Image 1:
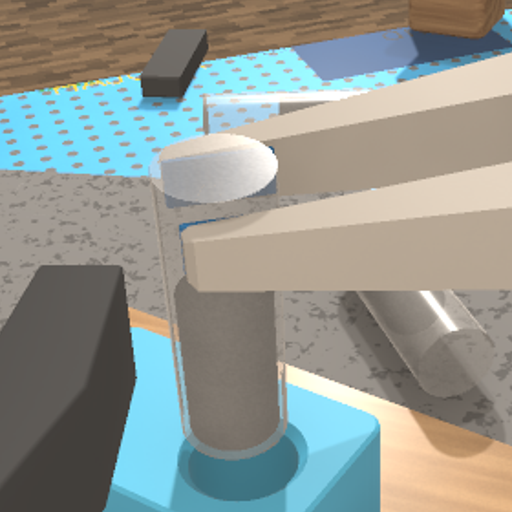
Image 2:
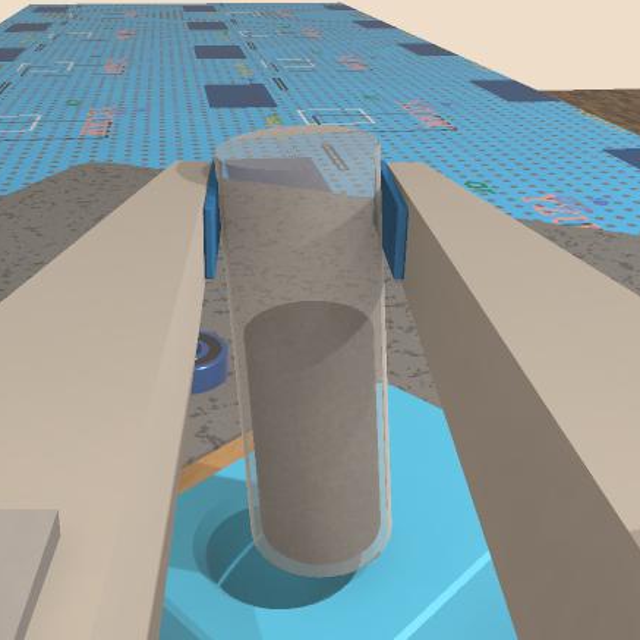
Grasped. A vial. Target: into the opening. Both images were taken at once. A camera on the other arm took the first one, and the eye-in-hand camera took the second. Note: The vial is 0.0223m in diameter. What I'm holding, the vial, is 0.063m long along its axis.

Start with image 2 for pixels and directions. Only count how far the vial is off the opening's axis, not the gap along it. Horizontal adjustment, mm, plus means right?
-7.0 mm

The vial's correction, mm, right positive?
-7.0 mm

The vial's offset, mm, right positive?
7.0 mm

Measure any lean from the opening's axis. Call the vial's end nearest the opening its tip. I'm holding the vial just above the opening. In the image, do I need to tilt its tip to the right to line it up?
No
